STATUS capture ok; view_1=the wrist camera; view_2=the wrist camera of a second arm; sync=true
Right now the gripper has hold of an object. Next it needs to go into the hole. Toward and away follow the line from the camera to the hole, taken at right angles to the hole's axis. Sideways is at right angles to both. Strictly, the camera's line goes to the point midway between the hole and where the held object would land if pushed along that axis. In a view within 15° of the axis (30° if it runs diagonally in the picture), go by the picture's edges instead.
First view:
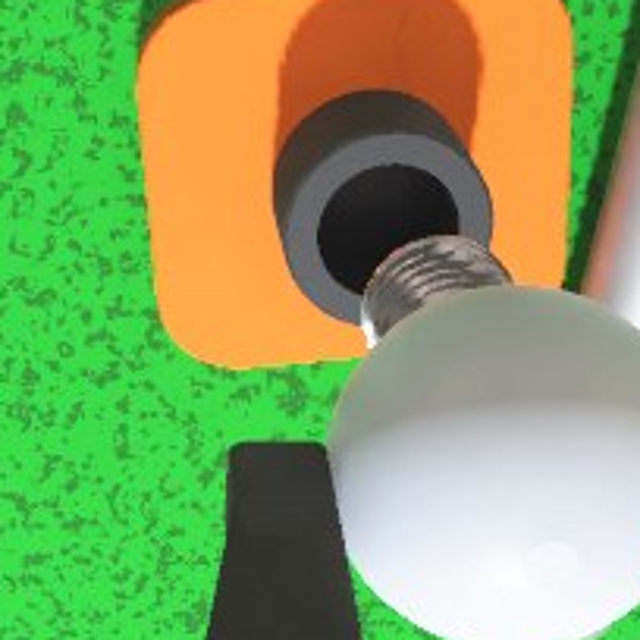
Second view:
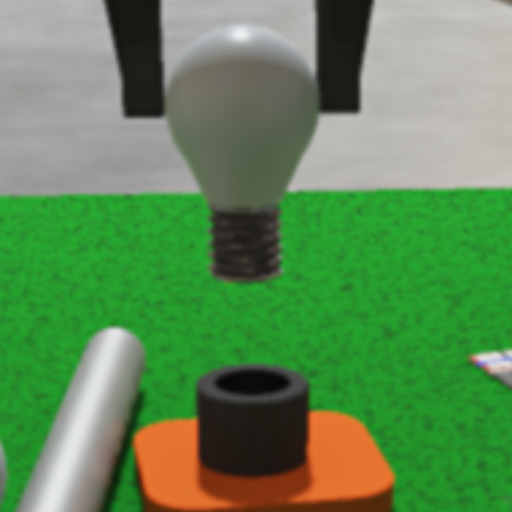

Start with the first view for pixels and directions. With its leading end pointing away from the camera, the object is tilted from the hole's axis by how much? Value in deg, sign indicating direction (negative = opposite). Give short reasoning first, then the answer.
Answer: If it were straight, the object would be seen about 25° from end-on
It's seen about 26° from end-on
Its rear end leans 26 - 25 = 1° away from the camera, so its leading end points towards the camera
Answer: -1
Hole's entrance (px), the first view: (388, 233)
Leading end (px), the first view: (435, 302)
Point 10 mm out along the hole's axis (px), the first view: (406, 274)
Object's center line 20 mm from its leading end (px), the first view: (487, 422)
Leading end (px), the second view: (245, 274)
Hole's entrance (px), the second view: (252, 382)
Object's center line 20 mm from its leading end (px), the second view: (243, 147)
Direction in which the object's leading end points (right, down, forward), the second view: [0.01, 0.93, 0.38]
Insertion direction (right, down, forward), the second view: [-0.01, 0.91, 0.40]
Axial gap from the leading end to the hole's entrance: 18.5 mm
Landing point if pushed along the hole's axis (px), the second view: (247, 384)
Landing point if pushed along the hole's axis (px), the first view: (399, 223)
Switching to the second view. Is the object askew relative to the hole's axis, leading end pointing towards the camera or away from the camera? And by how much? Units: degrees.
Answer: 2° towards
